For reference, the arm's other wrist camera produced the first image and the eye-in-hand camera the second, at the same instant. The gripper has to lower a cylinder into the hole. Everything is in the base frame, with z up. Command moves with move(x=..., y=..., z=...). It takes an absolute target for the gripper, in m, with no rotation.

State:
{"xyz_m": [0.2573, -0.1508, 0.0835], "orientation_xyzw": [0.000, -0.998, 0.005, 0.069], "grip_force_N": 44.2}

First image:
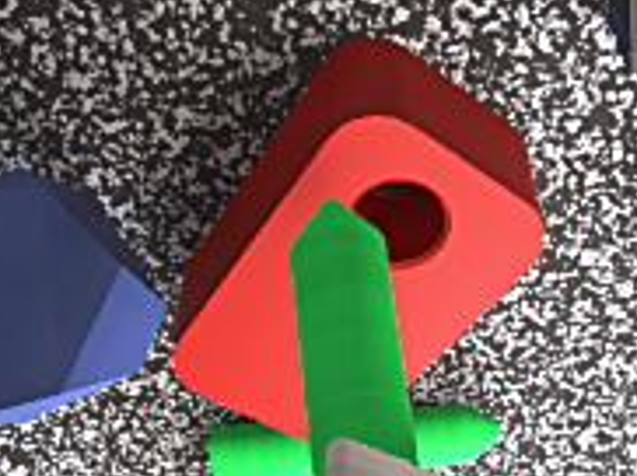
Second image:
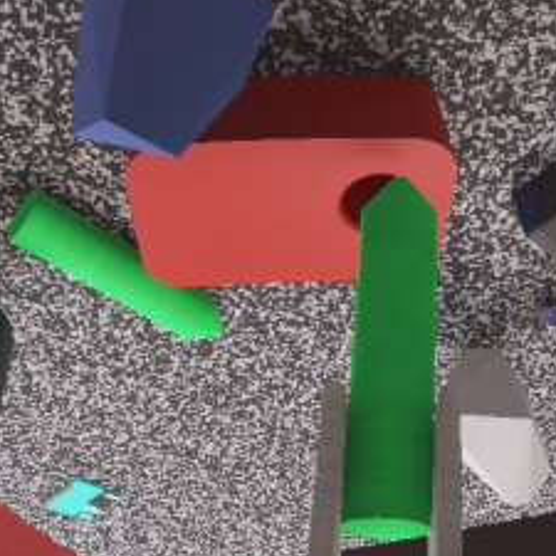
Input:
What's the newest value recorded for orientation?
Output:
[0.000, -0.998, 0.005, 0.069]
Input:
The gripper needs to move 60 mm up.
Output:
move(x=0.2573, y=-0.1508, z=0.1435)
